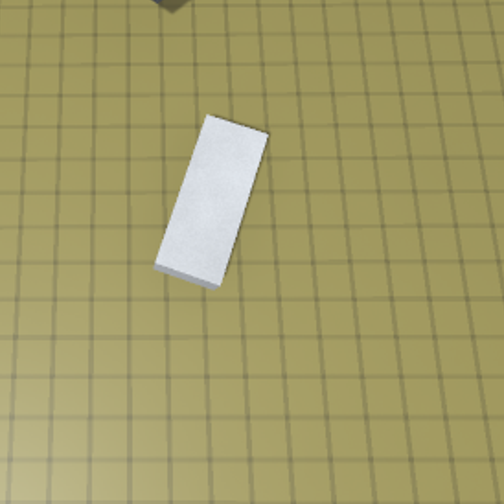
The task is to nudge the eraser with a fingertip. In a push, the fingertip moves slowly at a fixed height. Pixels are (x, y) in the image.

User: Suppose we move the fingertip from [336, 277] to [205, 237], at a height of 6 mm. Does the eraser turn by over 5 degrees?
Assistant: Yes
